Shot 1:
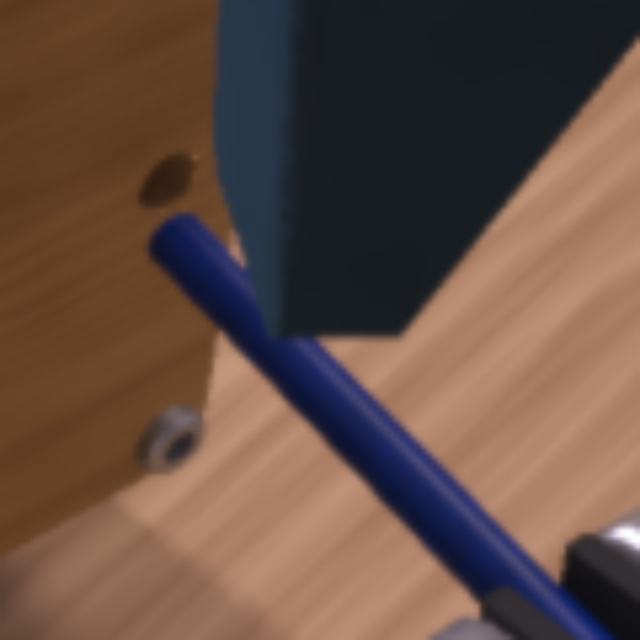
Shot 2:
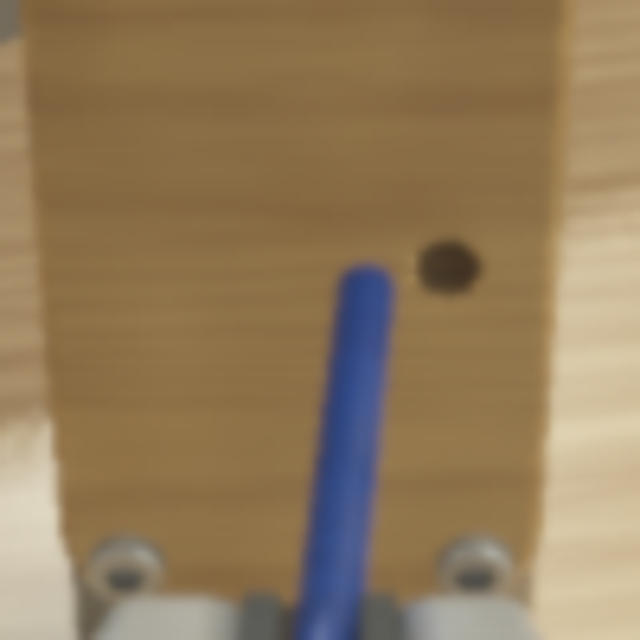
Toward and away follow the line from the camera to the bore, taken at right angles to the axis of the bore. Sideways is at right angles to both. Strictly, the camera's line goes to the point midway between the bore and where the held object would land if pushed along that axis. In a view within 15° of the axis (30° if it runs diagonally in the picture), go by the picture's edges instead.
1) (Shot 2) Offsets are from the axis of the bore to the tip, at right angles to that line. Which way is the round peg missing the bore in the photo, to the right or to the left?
It's missing it to the left.
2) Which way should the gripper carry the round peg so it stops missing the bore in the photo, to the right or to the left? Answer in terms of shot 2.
It should carry it to the right.
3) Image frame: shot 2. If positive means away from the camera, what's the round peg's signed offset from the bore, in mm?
-4.1 mm
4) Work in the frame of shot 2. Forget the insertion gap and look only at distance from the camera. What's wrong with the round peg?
Too close to the camera.
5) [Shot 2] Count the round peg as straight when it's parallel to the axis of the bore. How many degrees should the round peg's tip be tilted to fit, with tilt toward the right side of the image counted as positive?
-5°
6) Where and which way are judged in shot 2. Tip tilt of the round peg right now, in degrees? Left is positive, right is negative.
-5°
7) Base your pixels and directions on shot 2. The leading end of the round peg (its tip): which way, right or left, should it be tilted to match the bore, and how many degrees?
Left, 5°
